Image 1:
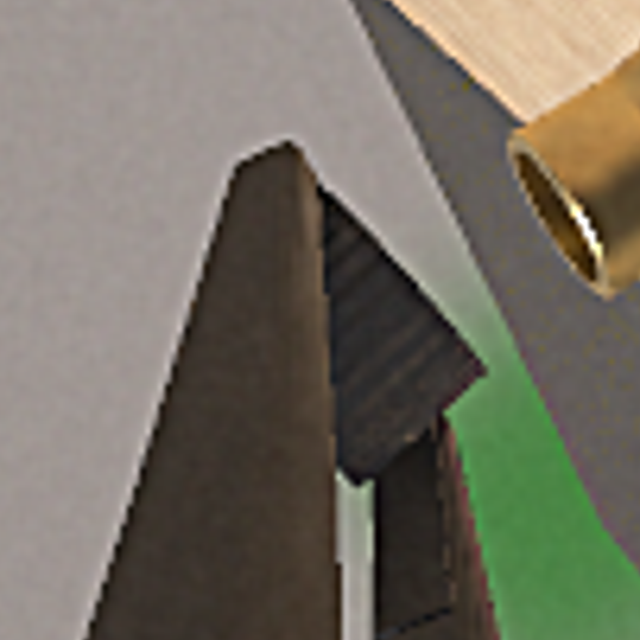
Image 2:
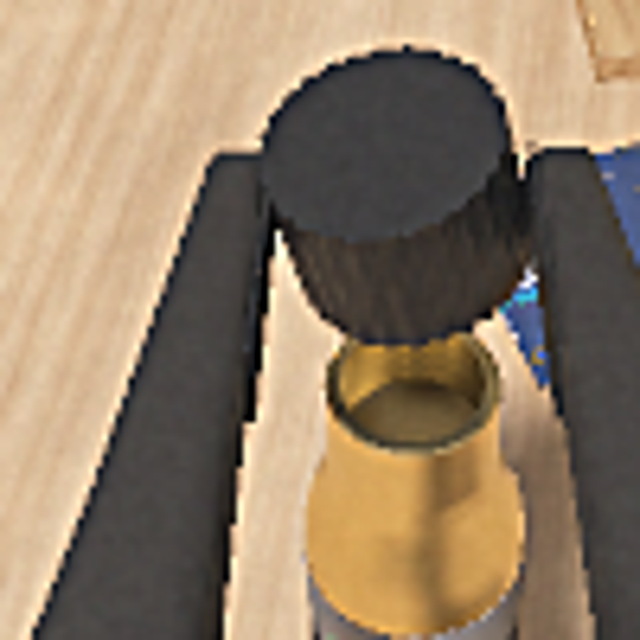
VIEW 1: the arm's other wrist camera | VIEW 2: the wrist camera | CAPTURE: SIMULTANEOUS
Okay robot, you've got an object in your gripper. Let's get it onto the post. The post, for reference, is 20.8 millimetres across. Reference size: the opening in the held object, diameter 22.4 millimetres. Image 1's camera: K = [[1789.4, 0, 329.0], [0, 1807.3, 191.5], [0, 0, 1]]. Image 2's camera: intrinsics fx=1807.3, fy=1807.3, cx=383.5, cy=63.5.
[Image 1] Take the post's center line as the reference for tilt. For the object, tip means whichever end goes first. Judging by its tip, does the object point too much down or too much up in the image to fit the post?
up
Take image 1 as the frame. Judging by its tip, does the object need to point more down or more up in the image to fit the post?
down
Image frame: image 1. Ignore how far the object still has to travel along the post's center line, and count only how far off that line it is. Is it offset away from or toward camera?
Away
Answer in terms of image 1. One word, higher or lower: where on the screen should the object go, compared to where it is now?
lower
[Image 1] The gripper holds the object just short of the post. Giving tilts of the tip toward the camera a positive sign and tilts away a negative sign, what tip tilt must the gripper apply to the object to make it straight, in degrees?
-2°
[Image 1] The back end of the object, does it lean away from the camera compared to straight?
Yes
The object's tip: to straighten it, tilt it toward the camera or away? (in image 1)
Away, by 2°.
